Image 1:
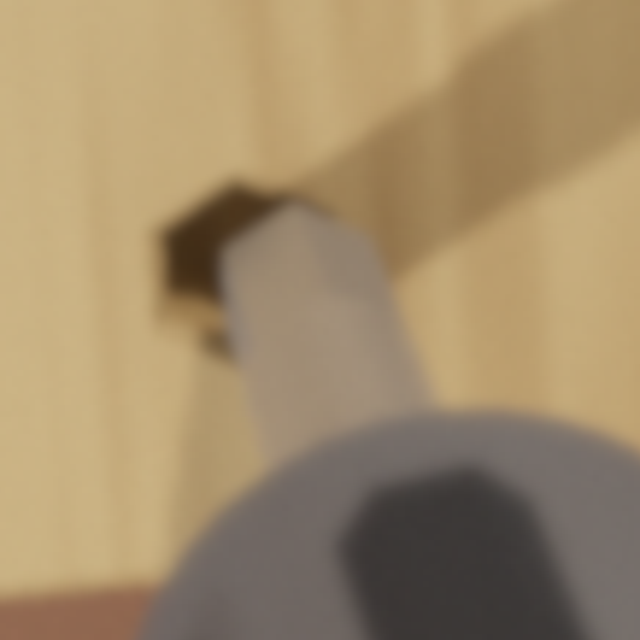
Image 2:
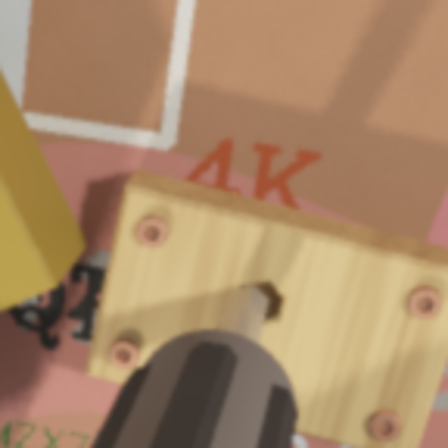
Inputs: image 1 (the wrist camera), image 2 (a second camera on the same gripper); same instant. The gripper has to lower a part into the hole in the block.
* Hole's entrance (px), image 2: [261, 303]
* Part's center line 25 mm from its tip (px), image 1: [394, 549]
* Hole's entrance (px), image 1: [246, 272]
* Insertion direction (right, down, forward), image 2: [0.24, -0.36, 0.90]
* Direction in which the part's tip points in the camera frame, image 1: [-0.20, -0.38, 0.91]
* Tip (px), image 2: [248, 303]
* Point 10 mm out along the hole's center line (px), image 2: [254, 326]
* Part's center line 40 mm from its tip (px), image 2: [211, 413]

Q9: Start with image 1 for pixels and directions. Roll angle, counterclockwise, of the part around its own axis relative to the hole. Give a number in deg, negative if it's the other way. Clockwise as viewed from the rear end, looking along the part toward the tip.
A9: 0
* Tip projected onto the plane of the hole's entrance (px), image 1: [293, 266]
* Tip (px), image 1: [298, 280]
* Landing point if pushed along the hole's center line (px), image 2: [249, 300]
